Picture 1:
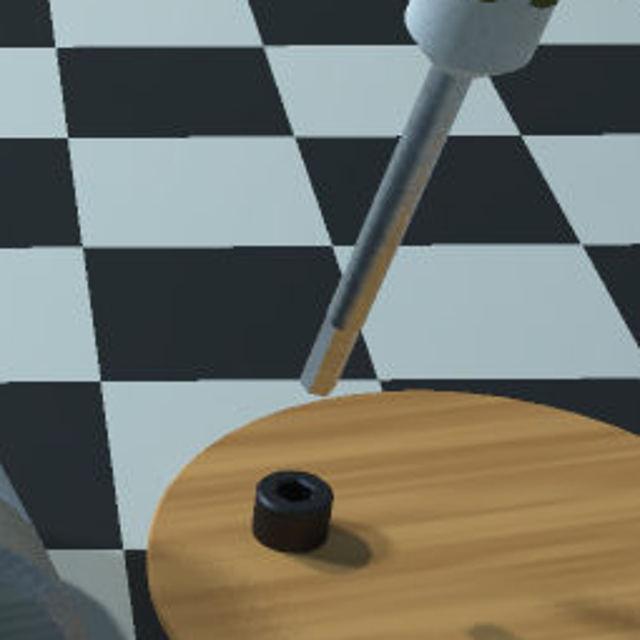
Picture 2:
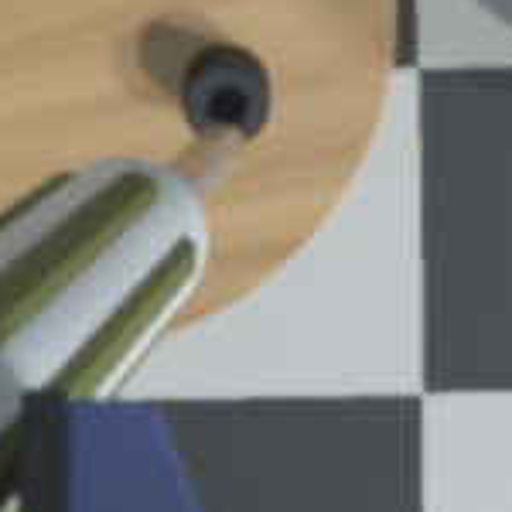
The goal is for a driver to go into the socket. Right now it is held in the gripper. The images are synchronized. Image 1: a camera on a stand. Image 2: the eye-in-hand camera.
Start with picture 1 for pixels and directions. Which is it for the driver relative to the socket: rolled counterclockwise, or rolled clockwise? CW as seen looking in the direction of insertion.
Clockwise
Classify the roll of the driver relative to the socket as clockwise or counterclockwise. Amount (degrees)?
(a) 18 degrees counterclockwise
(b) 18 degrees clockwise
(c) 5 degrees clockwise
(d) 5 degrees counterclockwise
b
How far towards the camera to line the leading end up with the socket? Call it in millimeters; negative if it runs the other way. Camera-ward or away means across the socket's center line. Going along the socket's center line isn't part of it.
-3
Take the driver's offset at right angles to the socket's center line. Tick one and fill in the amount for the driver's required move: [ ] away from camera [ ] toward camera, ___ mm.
Away from camera, 3 mm
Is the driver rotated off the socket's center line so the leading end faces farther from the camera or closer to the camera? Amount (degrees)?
Farther, 12 degrees
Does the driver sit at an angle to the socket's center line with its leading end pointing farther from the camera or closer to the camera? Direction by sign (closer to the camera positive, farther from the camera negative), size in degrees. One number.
-12
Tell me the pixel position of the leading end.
(316, 385)
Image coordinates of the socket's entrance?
(295, 489)
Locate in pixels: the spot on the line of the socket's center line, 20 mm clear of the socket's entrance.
(315, 334)
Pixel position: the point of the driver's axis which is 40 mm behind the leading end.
(447, 81)
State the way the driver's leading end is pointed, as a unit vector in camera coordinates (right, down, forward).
[-0.14, 0.61, 0.78]
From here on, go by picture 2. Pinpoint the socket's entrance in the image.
(226, 106)
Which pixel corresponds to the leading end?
(223, 143)
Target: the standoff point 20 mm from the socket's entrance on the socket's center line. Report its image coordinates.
(227, 192)
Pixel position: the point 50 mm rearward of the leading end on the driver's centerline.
(111, 250)
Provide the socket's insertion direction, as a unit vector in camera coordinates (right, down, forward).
[0.08, -0.30, 0.95]
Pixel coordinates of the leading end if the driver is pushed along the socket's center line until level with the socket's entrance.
(223, 80)
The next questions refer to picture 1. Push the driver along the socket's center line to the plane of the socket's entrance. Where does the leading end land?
(300, 504)
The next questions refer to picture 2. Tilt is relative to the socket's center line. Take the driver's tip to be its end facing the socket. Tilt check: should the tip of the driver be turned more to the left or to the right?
left
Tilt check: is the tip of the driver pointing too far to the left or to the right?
right
